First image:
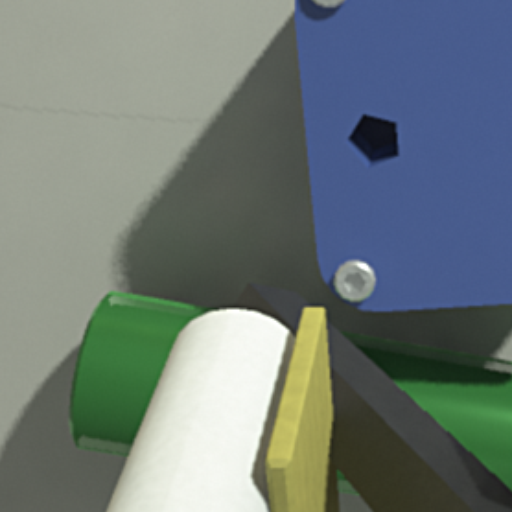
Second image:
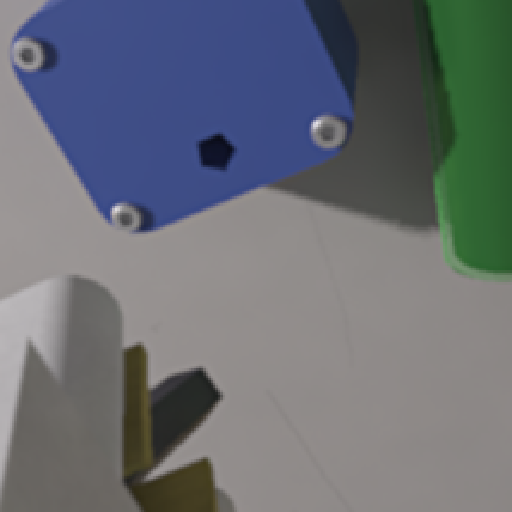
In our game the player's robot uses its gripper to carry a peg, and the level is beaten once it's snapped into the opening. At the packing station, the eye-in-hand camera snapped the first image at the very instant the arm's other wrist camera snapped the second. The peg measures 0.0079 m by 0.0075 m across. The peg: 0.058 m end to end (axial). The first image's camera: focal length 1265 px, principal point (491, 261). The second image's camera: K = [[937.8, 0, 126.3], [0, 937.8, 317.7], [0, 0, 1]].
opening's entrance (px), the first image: (374, 140)
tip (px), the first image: (263, 319)
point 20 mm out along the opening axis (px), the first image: (365, 165)
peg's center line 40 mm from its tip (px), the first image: (408, 475)
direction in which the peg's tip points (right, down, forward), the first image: [-0.41, -0.23, 0.88]
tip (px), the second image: (194, 394)
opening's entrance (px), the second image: (216, 152)
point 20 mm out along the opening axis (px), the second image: (199, 198)
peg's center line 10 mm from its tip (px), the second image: (168, 415)
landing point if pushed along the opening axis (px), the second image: (255, 172)
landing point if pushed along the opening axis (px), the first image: (332, 177)
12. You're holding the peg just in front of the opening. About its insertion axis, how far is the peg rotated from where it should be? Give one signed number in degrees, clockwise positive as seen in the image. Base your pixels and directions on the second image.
+3°
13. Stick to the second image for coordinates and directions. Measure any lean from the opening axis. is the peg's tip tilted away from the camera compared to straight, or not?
yes
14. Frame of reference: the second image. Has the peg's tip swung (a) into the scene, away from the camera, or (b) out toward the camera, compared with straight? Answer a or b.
a
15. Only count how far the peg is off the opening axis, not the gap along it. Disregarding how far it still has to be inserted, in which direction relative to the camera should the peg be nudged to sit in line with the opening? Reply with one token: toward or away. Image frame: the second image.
toward
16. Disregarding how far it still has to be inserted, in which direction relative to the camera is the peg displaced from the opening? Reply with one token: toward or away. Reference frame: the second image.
away
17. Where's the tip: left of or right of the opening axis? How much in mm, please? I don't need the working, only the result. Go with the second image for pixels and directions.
right, 8.5 mm
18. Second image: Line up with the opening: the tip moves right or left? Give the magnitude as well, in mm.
left, 8.5 mm
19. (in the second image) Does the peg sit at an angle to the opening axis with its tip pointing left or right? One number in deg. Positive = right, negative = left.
15
